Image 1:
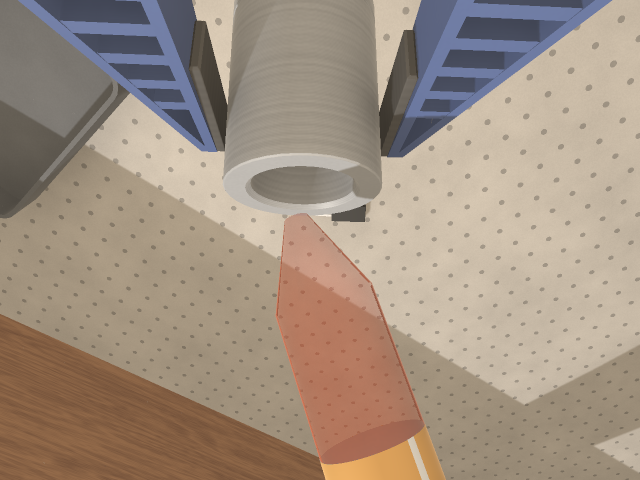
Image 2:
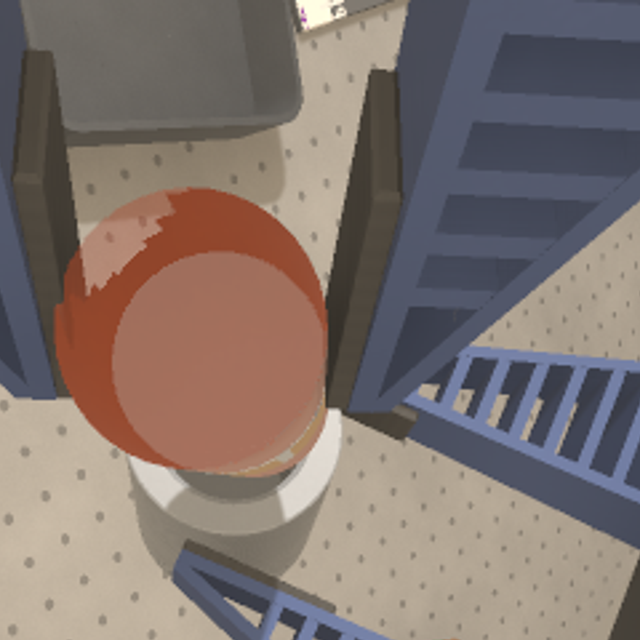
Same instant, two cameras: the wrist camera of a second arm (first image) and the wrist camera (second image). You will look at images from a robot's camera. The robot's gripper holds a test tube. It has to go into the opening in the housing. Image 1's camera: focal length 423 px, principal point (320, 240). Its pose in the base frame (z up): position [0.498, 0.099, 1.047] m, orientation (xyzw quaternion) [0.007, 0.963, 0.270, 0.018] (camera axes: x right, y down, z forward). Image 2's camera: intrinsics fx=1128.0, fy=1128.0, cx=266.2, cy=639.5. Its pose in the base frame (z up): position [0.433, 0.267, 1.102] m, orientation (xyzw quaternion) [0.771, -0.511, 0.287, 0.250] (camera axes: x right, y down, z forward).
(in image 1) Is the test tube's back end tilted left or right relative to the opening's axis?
Right

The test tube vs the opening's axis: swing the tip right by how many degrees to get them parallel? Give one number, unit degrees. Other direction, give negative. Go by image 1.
+19

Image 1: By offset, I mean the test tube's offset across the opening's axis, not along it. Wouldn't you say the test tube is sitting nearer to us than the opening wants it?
Yes

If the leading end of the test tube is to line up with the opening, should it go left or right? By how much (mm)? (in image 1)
2 mm right

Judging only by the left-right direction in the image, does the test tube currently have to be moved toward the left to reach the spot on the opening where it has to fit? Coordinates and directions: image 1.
No
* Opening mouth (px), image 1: (302, 190)
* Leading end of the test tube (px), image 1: (296, 218)
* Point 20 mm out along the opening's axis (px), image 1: (302, 267)
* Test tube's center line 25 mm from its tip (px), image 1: (330, 317)
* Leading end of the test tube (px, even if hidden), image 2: (262, 411)
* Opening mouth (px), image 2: (233, 427)
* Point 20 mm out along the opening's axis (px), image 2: (238, 384)
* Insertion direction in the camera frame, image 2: [-0.06, 0.17, 0.98]
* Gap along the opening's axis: 9 mm
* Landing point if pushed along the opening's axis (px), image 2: (259, 429)
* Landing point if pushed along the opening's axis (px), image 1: (296, 184)

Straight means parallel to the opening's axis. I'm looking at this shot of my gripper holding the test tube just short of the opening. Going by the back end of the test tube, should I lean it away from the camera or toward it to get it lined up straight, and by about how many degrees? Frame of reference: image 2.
Away from the camera, 18°
